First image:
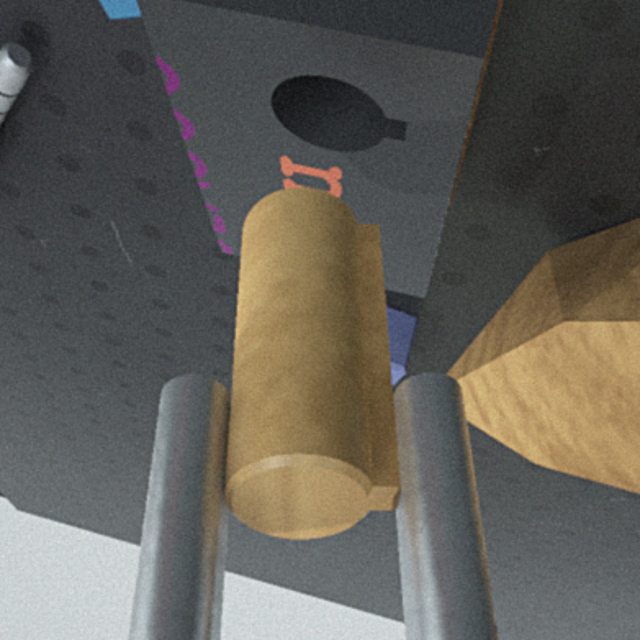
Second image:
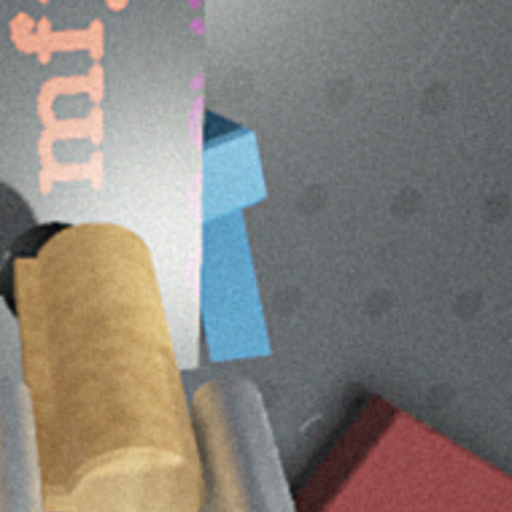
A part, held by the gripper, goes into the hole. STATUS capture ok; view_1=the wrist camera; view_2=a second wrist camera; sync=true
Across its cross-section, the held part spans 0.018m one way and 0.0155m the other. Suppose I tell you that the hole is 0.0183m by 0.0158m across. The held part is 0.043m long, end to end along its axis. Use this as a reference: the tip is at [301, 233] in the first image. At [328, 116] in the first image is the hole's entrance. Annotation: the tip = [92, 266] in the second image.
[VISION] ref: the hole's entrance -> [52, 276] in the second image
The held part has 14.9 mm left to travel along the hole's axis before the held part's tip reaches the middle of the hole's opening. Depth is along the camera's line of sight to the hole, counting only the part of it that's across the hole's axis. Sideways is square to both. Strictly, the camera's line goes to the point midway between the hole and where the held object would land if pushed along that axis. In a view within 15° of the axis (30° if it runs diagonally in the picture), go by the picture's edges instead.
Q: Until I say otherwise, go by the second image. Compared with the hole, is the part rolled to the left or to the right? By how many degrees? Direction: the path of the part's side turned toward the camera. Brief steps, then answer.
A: Across its tip, its midline runs from [30, 267] to [155, 266]
Matched to the hole, that would run from [30, 266] to [155, 267]
So it's rolled about 1° to the left
So: Left, 1°
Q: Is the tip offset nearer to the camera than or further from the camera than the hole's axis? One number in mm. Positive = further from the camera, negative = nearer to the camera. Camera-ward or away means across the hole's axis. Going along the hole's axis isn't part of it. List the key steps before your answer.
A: The second image: tip at [92, 266], hole at [52, 276]
The first image: tip at [301, 233], hole at [328, 116]
Let g be the gap along the axis, d the offset away from the second image's camera, and s the offset downward in the second image
s ≈ -3.6 mm
In the second image it looks 4.0 mm out along the axis: 0.41 g + 0.91 d + 0.02 s = 4.0
In the first image it looks 14.8 mm out along the axis: 0.84 g - 0.18 d - 0.51 s = 14.8
Solving: g = 14.9 mm, d = -2.3 mm
So: -2.3
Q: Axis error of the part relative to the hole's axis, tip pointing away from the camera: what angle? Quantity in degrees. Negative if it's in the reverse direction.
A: 0
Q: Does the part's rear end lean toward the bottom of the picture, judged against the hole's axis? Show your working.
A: Tip at [92, 266]
30 mm back along its center line: [119, 422]
If it were straight, that would be at [197, 317]
The difference has a component of 130.1 px toward the bottom of the picture
At about 8.93 px/mm, that's 130.1 / 8.93 = 14.6 mm
Its rear end leans asin(14.6 / 30) = 29° that way, so its tip points toward the top of the picture
So: Yes
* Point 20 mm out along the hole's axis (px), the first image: [289, 254]
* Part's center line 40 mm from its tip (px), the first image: [299, 482]
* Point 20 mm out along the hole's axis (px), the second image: [107, 306]
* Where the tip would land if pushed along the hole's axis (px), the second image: [52, 247]
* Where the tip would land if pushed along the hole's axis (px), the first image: [329, 134]
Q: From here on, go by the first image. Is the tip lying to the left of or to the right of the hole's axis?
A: Right
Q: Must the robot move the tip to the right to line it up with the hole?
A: No
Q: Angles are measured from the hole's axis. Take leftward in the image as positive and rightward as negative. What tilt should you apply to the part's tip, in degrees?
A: -10°
